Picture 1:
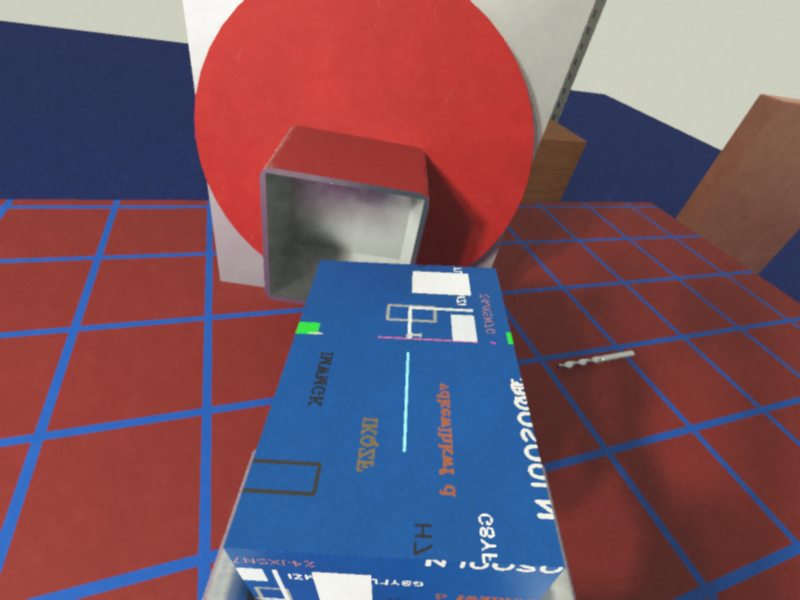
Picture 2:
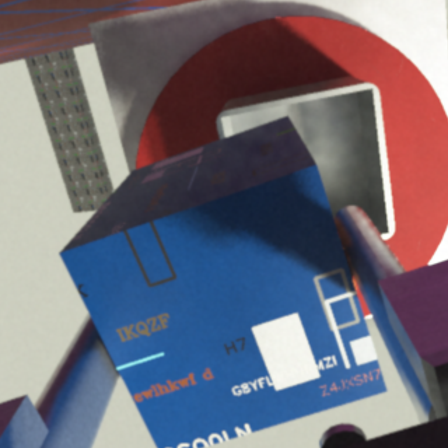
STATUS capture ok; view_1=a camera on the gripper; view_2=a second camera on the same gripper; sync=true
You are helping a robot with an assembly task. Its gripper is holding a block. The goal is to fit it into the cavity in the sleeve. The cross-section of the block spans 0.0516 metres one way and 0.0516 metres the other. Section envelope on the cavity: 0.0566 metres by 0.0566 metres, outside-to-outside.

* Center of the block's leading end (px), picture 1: (404, 327)
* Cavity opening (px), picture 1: (340, 252)
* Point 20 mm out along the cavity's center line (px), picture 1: (333, 282)
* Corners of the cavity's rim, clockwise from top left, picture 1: (265, 172), (424, 199), (398, 314), (269, 295)
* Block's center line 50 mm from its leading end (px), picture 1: (397, 470)
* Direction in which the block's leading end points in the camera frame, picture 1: [0.04, -0.64, 0.77]
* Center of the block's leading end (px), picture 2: (237, 218)
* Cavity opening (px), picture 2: (308, 177)
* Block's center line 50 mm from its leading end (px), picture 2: (234, 275)
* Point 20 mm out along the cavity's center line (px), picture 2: (312, 190)
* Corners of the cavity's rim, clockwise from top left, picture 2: (221, 117), (372, 88), (389, 233), (250, 258)
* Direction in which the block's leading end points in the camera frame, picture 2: [-0.03, -0.36, 0.93]
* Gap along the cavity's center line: 38.3 mm
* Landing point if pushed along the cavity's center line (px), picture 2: (241, 190)
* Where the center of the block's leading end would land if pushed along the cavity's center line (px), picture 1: (405, 261)
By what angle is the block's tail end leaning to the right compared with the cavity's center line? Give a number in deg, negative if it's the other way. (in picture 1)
-1
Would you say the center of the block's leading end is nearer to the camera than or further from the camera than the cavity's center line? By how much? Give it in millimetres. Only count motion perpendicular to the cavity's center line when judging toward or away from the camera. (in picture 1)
Further, 0.7 mm
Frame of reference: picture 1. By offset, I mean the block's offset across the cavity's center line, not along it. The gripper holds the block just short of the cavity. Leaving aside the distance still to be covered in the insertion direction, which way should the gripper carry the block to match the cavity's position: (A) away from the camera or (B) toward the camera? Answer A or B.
B
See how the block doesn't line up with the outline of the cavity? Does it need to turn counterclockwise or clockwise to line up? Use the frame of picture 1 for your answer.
clockwise
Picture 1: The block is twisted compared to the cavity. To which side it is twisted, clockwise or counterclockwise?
Counterclockwise
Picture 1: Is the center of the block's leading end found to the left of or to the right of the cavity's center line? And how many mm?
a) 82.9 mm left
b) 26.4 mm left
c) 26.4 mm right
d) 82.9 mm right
c
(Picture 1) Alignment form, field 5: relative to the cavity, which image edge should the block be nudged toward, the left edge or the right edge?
Left edge
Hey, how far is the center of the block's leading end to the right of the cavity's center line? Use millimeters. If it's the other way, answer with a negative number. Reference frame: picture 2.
-25.9
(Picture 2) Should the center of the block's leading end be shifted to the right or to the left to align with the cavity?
Right
